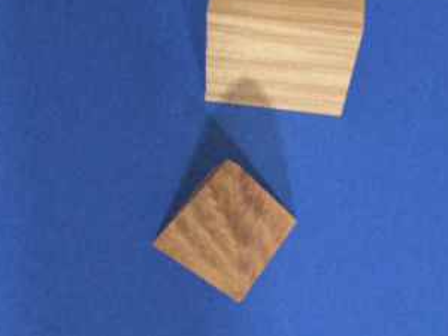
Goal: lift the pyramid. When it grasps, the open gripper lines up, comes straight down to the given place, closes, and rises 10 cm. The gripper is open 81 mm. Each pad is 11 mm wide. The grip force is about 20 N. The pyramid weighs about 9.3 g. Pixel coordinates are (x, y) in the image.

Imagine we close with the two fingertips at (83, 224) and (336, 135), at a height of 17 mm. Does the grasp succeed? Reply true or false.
false
